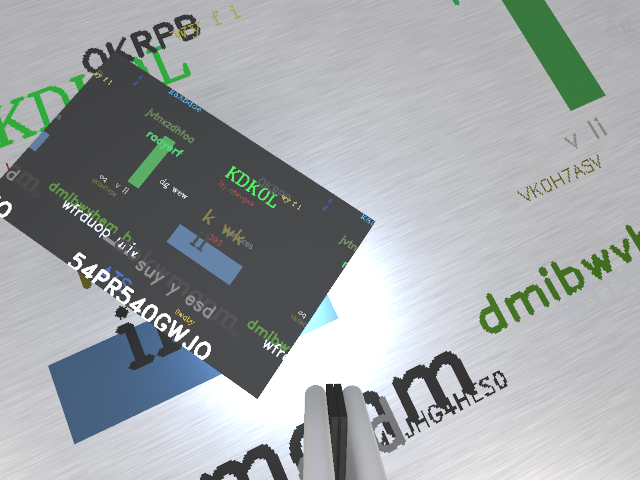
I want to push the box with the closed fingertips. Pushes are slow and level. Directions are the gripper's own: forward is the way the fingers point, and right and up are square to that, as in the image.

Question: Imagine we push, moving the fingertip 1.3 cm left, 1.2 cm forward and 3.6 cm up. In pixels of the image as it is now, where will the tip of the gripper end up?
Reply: (292, 295)

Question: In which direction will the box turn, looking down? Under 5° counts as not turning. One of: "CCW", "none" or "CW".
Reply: CCW

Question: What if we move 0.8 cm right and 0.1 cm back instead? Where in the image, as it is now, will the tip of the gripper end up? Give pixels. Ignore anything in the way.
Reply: (360, 422)

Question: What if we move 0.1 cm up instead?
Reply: (334, 416)
